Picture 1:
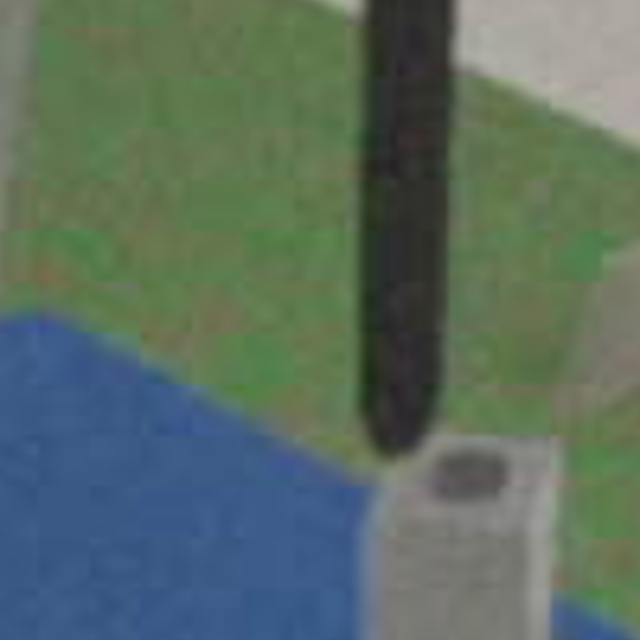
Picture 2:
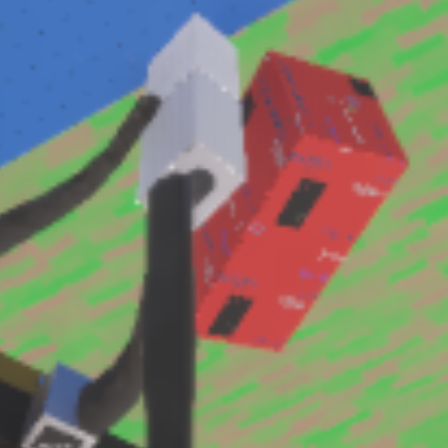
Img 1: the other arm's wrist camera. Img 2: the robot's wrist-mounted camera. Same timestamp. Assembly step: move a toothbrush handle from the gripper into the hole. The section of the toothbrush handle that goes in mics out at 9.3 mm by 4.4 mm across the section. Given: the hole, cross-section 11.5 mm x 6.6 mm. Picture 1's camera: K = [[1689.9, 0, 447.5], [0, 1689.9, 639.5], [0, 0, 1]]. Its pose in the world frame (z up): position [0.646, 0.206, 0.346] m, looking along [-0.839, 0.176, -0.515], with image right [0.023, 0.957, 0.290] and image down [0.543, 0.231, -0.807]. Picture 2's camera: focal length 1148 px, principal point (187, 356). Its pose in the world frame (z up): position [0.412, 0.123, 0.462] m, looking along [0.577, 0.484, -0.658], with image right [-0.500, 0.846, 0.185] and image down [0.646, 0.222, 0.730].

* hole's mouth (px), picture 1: (466, 475)
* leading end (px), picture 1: (400, 447)
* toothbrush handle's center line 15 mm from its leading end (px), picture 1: (404, 265)
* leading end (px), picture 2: (169, 180)
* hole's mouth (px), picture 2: (191, 191)
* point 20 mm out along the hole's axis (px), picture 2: (191, 242)
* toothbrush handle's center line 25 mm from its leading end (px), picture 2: (169, 244)
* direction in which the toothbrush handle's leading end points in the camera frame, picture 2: [-0.01, -0.58, 0.81]
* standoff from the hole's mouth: 2.0 mm
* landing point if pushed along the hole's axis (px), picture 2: (169, 175)
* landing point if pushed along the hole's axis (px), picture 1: (399, 469)
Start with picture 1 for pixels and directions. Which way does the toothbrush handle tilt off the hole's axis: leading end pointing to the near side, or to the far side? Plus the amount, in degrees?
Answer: near side, 1°
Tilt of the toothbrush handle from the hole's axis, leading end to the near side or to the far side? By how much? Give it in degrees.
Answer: near side, 1°
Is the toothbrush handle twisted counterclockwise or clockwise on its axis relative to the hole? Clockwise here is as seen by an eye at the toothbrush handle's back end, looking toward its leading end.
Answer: clockwise
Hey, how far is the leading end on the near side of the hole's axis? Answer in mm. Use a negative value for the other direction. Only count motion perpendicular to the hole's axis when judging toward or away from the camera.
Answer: -0.7
